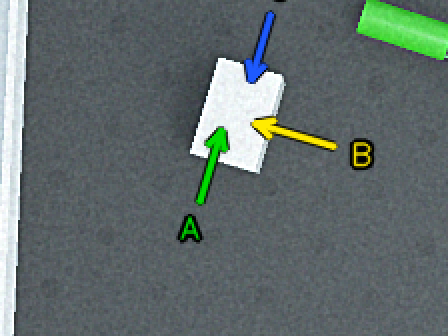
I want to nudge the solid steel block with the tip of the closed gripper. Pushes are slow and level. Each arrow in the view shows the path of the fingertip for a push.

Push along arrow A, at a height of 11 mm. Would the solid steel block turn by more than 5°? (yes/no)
yes
